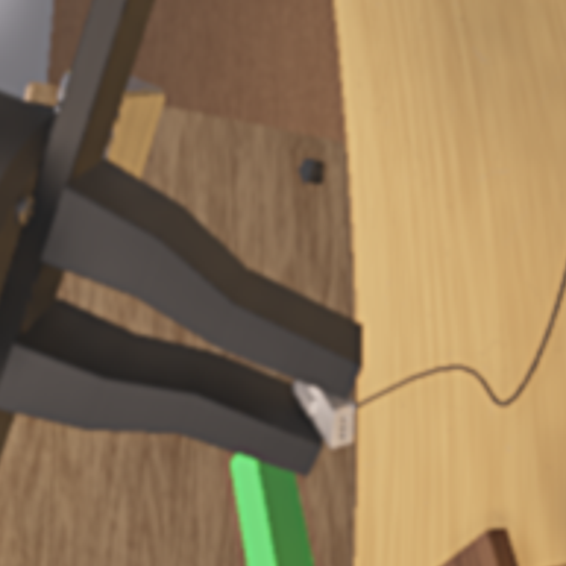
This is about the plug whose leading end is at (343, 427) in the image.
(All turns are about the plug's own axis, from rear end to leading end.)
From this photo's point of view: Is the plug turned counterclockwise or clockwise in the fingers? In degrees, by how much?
26 degrees counterclockwise

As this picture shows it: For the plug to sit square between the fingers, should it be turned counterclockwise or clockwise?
clockwise
